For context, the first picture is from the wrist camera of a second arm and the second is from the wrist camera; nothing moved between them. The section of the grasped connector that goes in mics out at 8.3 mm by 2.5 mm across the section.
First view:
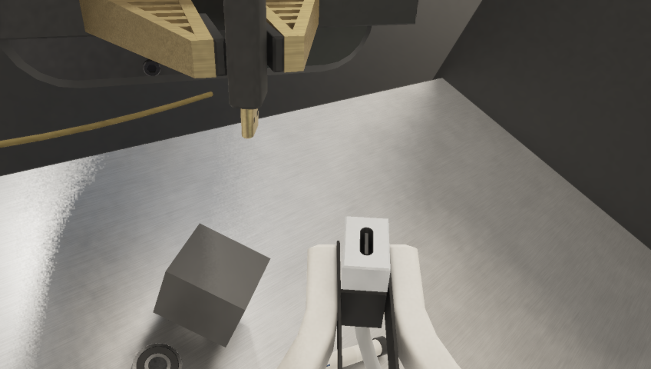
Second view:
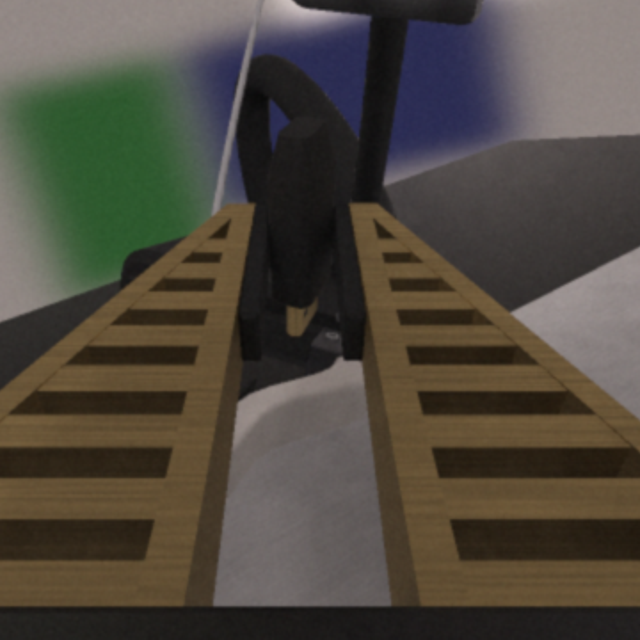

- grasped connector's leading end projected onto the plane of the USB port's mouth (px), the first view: (259, 217)
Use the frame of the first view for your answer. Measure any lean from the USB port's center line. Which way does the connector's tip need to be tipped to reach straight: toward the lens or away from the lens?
Away from the lens, by 11°.
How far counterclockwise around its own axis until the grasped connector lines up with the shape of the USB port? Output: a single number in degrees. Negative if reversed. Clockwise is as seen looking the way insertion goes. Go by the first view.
-1
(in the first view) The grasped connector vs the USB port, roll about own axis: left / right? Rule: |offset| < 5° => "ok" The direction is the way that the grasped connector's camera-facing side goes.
ok
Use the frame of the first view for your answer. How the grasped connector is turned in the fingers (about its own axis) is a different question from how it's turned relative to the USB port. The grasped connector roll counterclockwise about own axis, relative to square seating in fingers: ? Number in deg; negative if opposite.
-23
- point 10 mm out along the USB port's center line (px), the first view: (369, 210)
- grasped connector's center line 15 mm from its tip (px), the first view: (247, 60)
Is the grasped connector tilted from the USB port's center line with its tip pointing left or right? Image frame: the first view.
left
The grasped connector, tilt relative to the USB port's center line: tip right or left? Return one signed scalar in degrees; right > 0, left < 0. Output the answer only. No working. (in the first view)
-2
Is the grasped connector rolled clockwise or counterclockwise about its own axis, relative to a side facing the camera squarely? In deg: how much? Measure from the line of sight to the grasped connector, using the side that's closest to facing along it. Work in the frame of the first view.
11° clockwise
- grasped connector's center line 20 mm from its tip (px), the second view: (302, 211)
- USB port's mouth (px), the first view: (366, 240)
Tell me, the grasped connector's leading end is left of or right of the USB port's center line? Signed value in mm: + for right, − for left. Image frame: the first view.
-26
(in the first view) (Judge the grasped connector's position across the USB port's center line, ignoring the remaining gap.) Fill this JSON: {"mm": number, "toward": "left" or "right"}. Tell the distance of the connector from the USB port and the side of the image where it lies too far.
{"mm": 26, "toward": "left"}
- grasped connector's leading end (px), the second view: (302, 320)
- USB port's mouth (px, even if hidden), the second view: (183, 378)
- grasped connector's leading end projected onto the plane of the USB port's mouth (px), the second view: (289, 444)
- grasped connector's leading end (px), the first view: (250, 131)
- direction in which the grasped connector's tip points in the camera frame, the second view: [0.00, 0.86, 0.50]
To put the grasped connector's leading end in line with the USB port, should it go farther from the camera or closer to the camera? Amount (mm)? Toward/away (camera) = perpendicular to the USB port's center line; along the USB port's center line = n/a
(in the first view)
8 mm closer
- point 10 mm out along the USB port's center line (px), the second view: (183, 336)
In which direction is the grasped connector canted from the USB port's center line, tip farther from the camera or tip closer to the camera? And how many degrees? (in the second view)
9° farther
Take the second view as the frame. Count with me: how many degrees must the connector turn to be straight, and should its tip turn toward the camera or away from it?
9 degrees, toward the camera.
